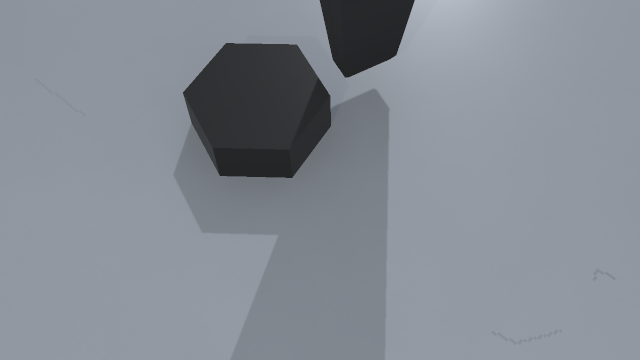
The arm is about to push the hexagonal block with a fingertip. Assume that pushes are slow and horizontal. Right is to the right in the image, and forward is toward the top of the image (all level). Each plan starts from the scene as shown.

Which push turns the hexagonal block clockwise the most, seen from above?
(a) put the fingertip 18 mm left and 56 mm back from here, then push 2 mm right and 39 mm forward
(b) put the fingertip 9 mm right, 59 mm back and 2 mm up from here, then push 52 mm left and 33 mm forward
(b)
